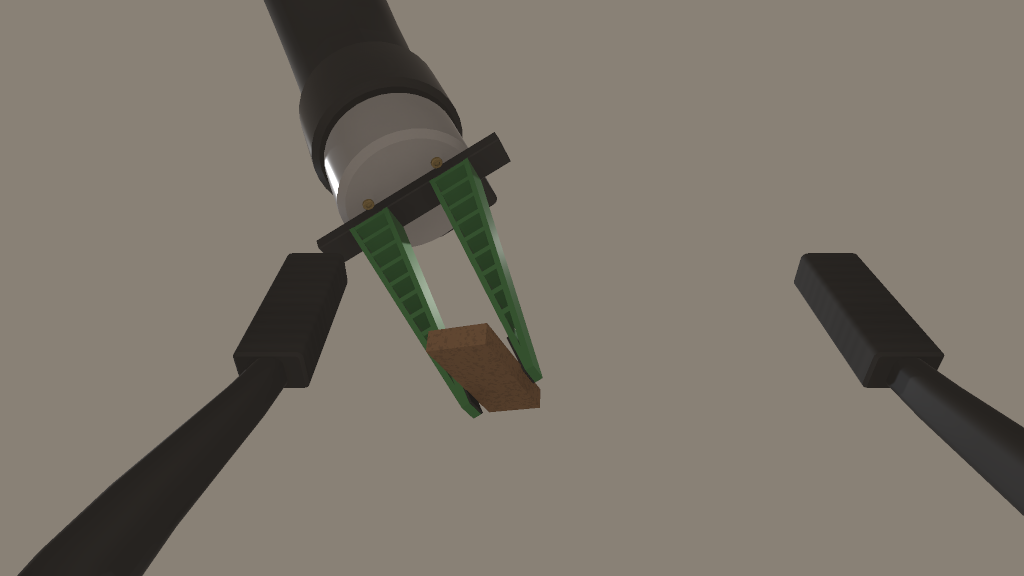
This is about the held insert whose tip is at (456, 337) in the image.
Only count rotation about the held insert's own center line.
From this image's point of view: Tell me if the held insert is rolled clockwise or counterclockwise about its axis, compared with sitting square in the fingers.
clockwise

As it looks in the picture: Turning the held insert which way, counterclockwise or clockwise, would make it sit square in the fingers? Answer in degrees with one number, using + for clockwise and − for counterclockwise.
-26.8
